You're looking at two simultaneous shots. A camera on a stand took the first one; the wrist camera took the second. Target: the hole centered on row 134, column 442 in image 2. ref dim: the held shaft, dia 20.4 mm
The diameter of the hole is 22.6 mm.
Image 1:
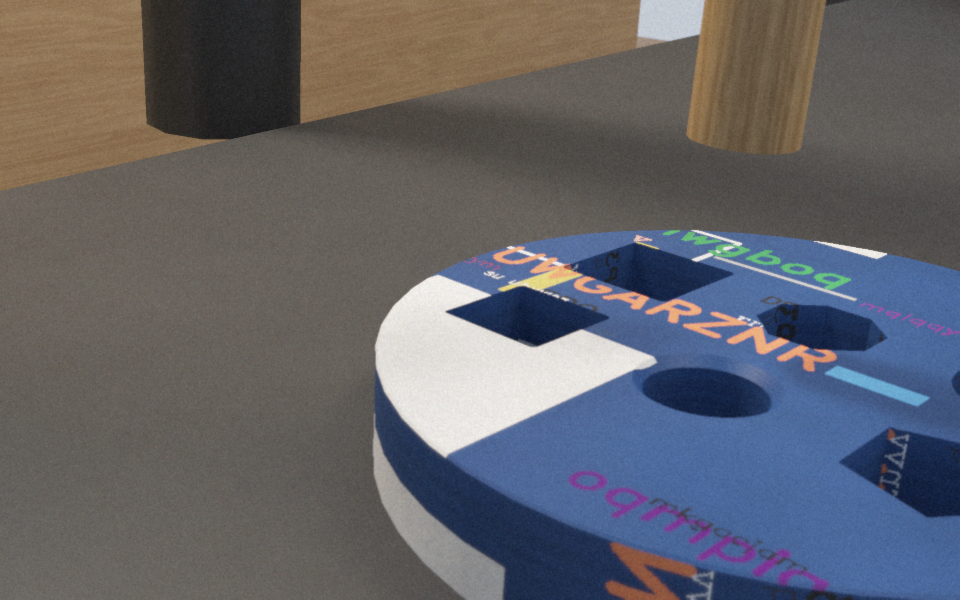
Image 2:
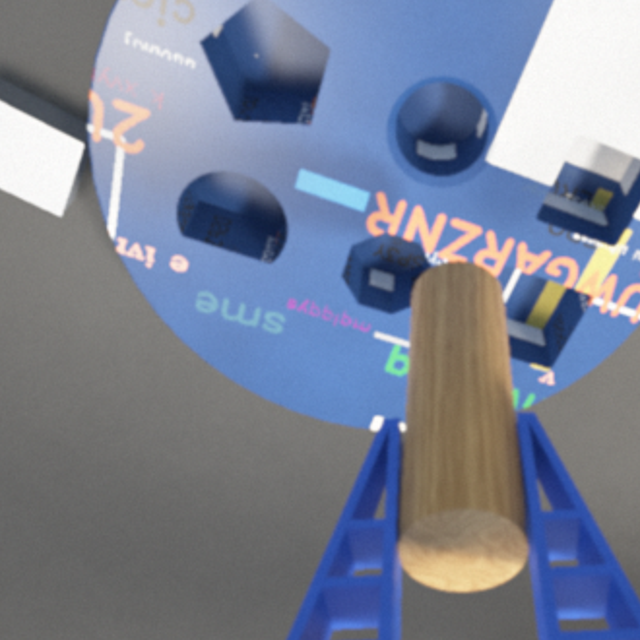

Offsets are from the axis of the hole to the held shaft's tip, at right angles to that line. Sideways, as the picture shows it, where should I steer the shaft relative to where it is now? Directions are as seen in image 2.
Further left
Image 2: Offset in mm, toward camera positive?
-22 mm
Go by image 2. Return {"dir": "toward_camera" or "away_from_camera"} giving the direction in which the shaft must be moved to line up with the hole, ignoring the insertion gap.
{"dir": "toward_camera"}
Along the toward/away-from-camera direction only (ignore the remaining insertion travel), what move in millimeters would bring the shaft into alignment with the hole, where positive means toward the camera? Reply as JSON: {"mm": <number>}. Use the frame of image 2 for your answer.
{"mm": 22}
